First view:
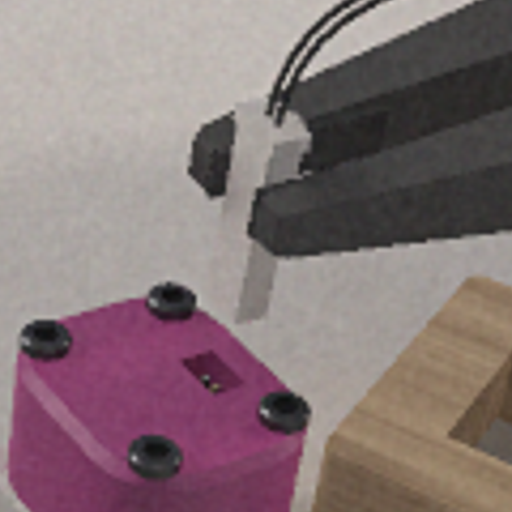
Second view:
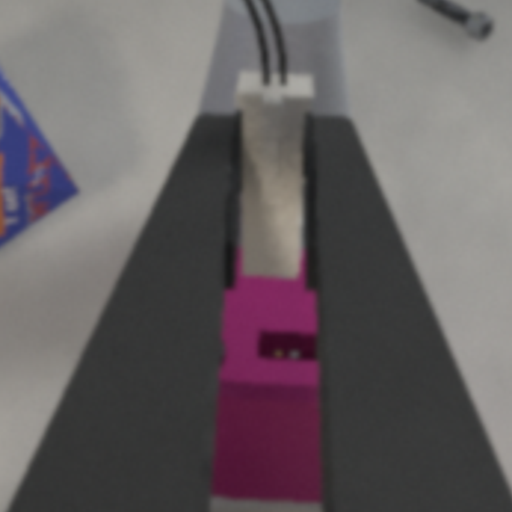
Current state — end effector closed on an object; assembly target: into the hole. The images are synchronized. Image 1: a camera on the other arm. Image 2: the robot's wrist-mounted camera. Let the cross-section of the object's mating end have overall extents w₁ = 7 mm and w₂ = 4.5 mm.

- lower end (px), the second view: (271, 266)
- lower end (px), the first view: (235, 305)
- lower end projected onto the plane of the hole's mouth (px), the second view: (266, 341)
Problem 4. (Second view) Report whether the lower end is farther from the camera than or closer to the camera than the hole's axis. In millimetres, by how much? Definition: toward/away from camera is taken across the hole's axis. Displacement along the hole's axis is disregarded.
0 mm
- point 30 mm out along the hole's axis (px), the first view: (246, 171)
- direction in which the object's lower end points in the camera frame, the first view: [-0.12, 0.72, 0.69]
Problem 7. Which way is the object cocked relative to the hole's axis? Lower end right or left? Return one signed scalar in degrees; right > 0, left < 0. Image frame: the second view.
2.1
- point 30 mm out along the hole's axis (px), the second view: (302, 154)
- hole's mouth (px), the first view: (212, 372)
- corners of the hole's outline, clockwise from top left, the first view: (178, 360), (212, 350), (247, 384), (213, 395)
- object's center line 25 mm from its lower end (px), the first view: (270, 132)
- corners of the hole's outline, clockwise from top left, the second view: (258, 330), (316, 333), (317, 361), (257, 358)
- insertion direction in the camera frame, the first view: [-0.10, 0.74, 0.66]
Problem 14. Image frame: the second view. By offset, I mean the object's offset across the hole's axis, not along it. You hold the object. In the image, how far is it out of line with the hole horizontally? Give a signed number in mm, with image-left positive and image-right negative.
+3 mm
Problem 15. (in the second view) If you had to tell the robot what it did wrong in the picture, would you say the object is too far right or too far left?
I'd say it's too far left.
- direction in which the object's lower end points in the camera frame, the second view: [-0.02, 0.89, 0.46]
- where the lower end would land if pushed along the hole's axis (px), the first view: (221, 386)
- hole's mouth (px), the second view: (287, 345)
